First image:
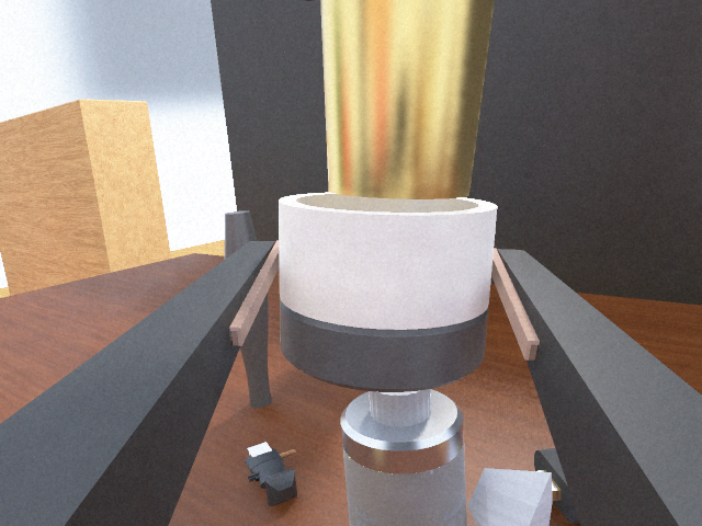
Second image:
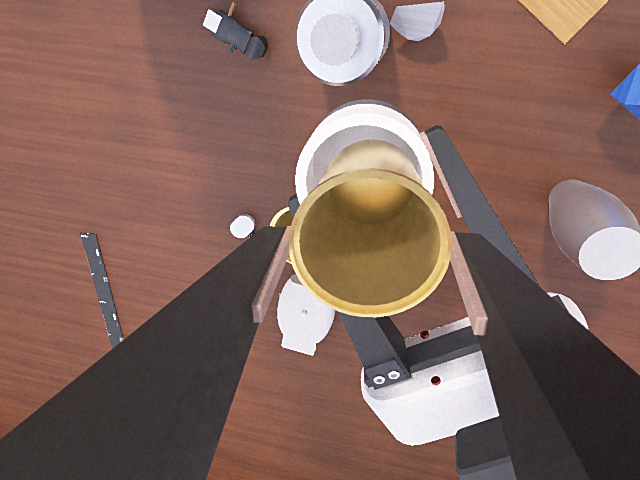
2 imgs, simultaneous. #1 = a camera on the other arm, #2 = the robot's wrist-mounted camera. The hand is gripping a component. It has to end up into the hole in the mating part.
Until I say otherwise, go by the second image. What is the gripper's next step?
It's lined up and straight, so slide it straight in.
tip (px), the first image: (398, 192)
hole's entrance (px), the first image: (386, 201)
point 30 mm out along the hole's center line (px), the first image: (391, 68)
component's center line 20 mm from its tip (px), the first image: (401, 103)
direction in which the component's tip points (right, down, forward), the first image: [-0.02, 0.97, 0.22]
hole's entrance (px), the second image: (363, 183)
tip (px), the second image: (370, 184)
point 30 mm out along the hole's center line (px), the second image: (360, 212)
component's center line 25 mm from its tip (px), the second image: (369, 208)
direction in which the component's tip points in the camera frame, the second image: [0.11, -0.41, 0.90]
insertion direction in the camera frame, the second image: [0.11, -0.41, 0.90]
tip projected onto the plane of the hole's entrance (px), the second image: (370, 182)
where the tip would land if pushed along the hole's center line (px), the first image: (397, 201)
